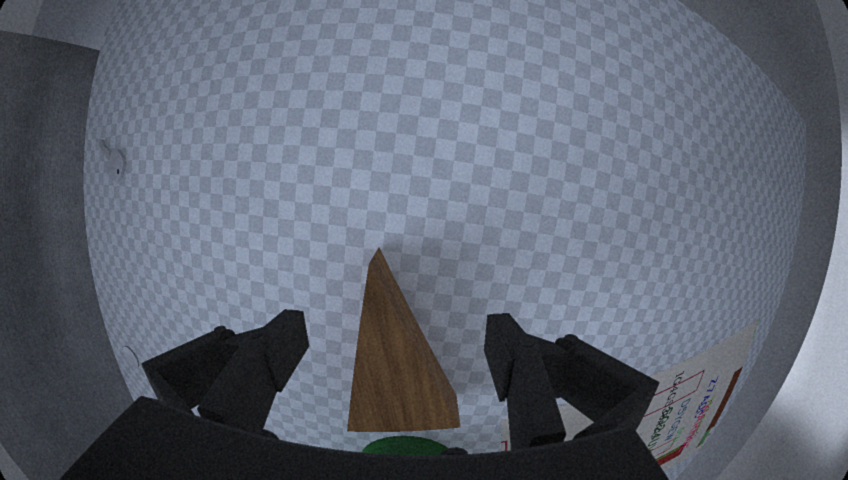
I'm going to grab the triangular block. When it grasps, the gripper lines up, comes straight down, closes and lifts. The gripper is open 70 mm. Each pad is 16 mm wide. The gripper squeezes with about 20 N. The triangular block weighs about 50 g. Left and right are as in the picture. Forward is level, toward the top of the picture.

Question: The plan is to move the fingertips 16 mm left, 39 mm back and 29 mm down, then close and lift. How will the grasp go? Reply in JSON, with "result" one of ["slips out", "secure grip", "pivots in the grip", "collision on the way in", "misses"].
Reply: {"result": "collision on the way in"}

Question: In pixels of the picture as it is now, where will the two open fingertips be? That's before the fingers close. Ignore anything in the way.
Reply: (309, 361) and (438, 368)

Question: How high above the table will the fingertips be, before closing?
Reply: 11 mm

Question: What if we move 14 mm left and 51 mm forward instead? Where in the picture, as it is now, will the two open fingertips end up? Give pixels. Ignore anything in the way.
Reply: (258, 200) and (451, 196)
